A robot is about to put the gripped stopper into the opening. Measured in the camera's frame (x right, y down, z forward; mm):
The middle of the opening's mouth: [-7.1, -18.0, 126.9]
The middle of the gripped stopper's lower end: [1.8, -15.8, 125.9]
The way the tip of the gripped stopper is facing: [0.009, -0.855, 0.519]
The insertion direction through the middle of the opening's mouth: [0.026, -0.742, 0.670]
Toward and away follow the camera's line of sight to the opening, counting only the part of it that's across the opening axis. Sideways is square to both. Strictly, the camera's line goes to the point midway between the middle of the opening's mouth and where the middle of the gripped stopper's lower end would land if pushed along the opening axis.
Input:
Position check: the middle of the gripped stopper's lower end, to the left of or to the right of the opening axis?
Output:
Right
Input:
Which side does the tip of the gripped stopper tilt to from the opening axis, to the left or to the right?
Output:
Left
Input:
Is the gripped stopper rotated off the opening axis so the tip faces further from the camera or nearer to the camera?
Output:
Nearer
